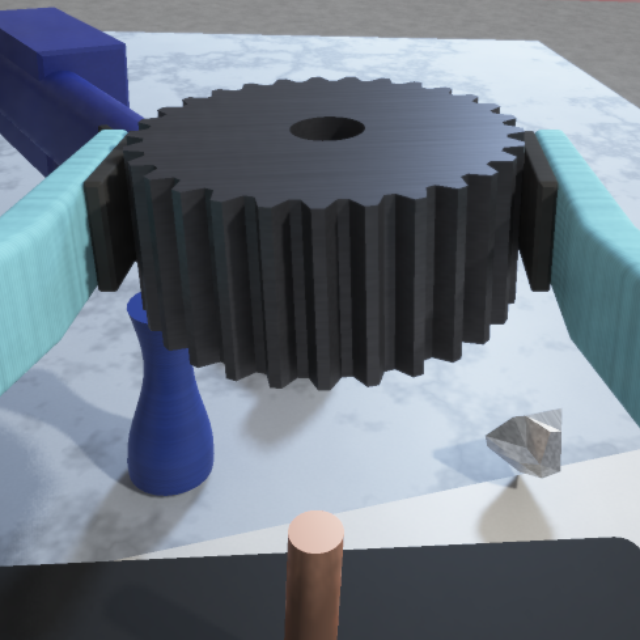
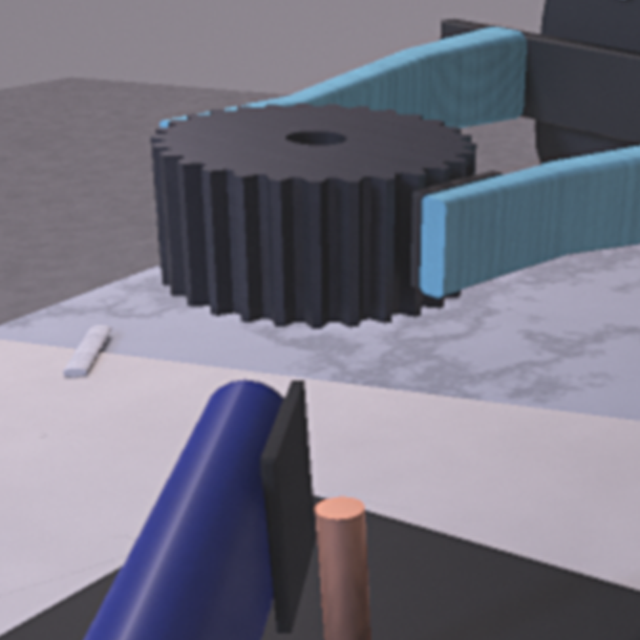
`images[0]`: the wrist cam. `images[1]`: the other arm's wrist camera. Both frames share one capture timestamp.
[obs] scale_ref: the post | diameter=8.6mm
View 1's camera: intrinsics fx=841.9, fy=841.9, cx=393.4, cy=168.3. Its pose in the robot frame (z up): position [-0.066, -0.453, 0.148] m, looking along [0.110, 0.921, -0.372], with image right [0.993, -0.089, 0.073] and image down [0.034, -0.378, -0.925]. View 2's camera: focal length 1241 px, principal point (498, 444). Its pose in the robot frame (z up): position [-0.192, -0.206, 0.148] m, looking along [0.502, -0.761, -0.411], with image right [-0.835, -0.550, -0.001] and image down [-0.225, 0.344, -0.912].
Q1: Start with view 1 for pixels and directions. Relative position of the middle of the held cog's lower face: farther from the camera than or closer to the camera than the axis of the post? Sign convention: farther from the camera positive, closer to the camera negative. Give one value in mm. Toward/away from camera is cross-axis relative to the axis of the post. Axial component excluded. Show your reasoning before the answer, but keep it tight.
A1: View 1: lower end at (332, 279), post at (316, 531)
View 2: lower end at (318, 271), post at (340, 507)
Let g be the gap along the axis, d the offset away from view 1's camera, and s the offset to the right in view 1
s ≈ 0.4 mm
In view 1 it looks 31.4 mm out along the axis: 0.7 g + 0.71 d = 31.4
In view 2 it looks 38.3 mm out along the axis: 0.89 g - 0.33 d + 0.31 s = 38.3
Solving: g = 43.4 mm, d = 1.4 mm
So: 1.4
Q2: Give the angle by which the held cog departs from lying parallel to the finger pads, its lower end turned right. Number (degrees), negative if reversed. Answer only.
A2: 0
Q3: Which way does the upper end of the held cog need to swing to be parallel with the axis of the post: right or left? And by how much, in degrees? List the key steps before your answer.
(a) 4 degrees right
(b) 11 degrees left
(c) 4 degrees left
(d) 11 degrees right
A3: Lower end at (332, 279)
20 mm back along its center line: (327, 140)
If it were straight, that would be at (339, 140)
The difference has a component of 11.5 px left
At about 7.9 px/mm, that's 11.5 / 7.9 = 1.5 mm
Its upper end leans asin(1.5 / 20) = 4° that way, so its lower end points right
So: a
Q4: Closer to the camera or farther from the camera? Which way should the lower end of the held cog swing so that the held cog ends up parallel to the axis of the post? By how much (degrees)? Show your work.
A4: Lower end at (332, 279)
20 mm back along its center line: (327, 140)
If it were straight, that would be at (339, 140)
The difference has a component of 0.6 px farther from the camera
At about 2.72 px/mm, that's 0.6 / 2.72 = 0.2 mm
Its upper end leans asin(0.2 / 20) = 1° that way, so its lower end points closer to the camera
So: 1 degree farther
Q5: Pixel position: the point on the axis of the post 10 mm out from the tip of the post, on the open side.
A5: (318, 479)
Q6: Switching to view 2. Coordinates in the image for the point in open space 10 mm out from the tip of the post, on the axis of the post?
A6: (337, 456)
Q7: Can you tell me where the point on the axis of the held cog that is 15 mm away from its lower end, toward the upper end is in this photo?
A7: (317, 180)
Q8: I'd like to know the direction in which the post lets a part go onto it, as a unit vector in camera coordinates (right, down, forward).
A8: [0.00, 0.91, 0.41]
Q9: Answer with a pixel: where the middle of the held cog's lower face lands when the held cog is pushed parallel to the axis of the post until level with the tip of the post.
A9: (333, 509)
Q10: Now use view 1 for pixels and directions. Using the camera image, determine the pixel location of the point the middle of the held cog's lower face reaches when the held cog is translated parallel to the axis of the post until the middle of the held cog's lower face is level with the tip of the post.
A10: (319, 524)
